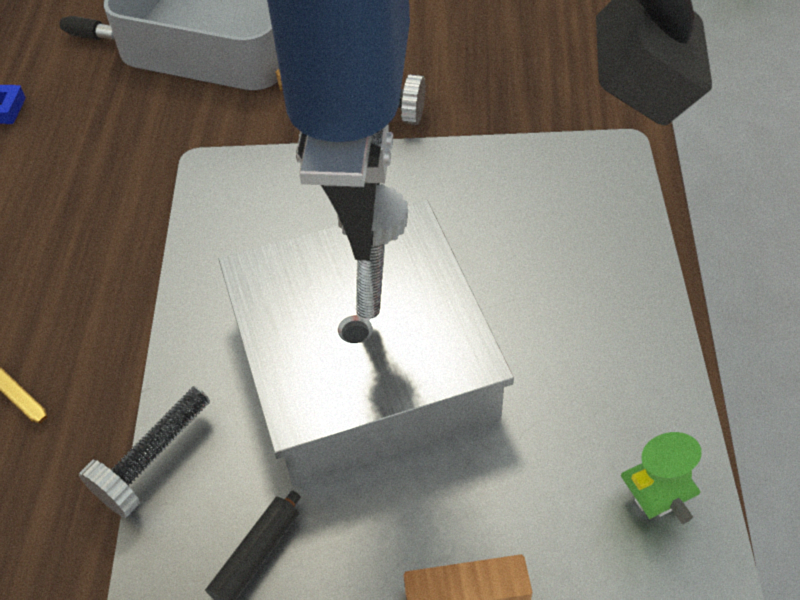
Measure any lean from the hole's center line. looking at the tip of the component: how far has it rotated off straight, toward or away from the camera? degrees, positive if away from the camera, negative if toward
-4.5°
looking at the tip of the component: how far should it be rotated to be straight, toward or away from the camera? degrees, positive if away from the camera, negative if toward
+4.5°
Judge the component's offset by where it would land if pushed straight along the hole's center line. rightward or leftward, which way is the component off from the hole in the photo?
rightward
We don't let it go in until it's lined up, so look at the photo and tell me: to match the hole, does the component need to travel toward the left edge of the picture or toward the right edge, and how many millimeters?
Toward the left edge, 6.9 mm
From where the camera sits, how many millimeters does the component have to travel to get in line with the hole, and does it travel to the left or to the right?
6.9 mm, to the left
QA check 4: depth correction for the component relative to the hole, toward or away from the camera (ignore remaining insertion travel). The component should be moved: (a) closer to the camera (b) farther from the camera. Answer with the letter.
a
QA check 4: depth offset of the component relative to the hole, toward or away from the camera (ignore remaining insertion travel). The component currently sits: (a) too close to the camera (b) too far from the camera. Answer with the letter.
b
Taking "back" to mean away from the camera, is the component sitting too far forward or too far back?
too far back
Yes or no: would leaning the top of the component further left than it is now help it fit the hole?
yes
